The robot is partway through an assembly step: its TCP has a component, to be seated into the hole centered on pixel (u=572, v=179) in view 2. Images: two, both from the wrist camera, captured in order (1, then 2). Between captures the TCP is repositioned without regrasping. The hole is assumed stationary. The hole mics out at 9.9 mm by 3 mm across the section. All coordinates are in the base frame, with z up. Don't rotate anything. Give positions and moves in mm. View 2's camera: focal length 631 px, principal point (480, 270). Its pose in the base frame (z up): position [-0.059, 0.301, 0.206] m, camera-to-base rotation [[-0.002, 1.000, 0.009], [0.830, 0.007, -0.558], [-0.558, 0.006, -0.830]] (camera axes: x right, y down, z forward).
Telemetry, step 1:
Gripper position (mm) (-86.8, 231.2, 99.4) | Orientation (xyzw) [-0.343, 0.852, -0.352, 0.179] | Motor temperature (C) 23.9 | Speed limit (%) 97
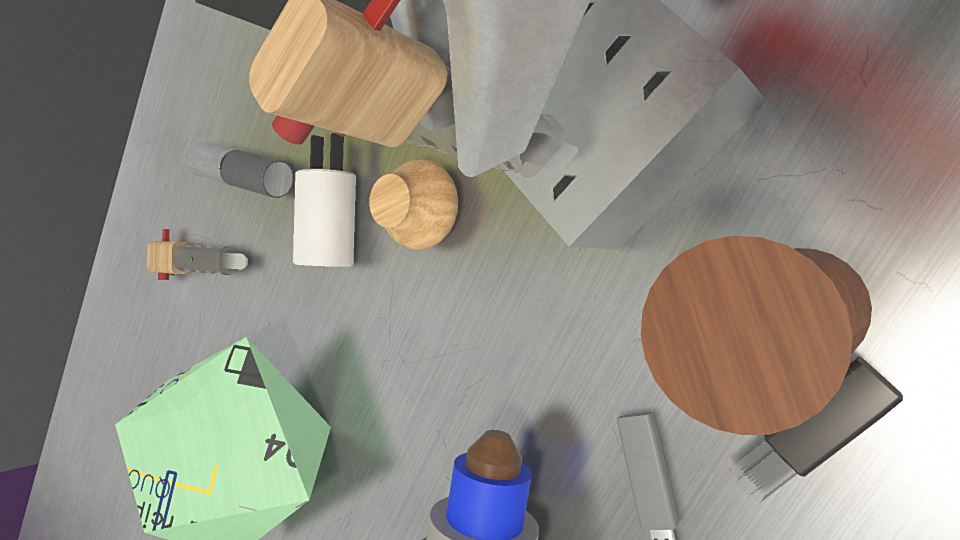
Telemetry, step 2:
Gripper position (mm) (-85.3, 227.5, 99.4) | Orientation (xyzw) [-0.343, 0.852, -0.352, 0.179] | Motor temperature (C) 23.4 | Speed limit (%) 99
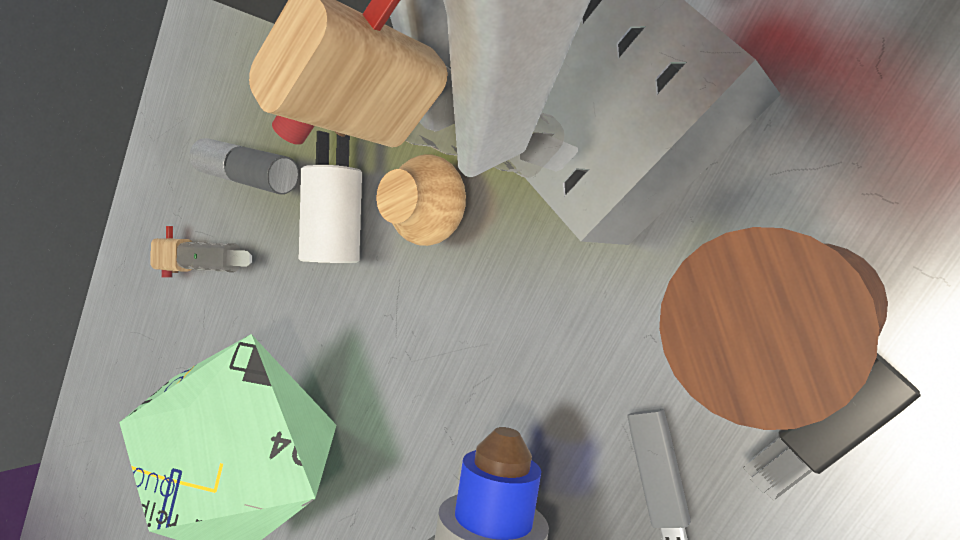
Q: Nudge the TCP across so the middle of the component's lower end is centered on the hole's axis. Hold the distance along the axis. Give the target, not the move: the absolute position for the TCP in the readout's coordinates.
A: (-83.5, 217.4, 99.4)

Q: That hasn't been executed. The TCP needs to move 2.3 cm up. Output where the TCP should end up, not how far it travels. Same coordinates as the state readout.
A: (-85.3, 227.5, 122.4)

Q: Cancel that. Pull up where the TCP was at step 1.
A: (-86.8, 231.2, 99.4)
